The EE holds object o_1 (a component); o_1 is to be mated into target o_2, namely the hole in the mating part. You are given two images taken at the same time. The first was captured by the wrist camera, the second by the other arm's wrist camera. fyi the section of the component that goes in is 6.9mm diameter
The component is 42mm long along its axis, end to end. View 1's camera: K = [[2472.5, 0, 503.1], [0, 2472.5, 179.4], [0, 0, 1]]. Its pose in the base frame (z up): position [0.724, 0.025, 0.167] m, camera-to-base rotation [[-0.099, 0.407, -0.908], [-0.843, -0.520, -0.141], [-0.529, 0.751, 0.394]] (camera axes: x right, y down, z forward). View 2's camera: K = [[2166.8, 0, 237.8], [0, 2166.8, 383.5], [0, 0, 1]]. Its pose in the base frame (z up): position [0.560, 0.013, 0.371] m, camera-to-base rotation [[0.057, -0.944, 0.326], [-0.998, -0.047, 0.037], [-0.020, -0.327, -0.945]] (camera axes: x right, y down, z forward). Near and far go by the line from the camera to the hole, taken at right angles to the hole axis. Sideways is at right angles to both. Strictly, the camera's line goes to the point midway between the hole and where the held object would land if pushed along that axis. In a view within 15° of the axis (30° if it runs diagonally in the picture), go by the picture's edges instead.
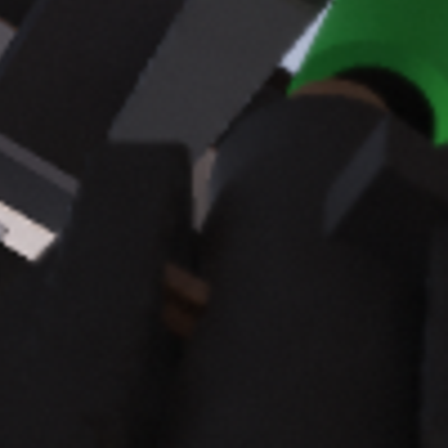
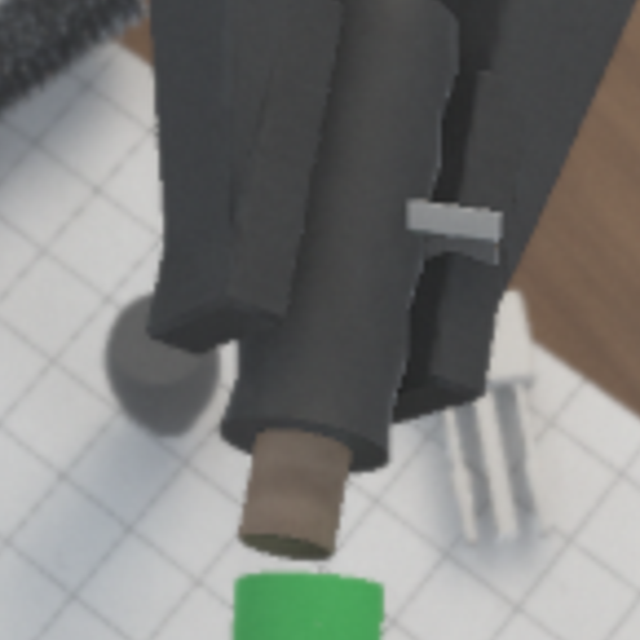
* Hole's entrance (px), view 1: (373, 123)
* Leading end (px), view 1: (333, 131)
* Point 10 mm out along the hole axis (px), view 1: (336, 210)
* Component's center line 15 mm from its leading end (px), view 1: (315, 269)
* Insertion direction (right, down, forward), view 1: [0.15, -0.48, 0.86]
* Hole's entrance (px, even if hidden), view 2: (309, 583)
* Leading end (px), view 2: (285, 547)
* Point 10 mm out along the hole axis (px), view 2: (316, 443)
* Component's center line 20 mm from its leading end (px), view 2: (333, 283)
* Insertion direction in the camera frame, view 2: [-0.05, 0.97, -0.23]
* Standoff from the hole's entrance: 2.4 mm
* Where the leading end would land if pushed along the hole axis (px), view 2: (283, 581)
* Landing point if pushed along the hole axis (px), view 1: (342, 112)
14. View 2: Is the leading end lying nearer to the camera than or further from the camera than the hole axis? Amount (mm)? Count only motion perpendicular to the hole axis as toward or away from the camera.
0.5 mm nearer
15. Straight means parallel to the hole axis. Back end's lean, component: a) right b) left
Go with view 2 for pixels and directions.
a
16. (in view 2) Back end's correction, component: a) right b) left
b
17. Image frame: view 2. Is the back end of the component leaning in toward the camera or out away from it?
away
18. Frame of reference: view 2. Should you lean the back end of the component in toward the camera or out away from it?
toward
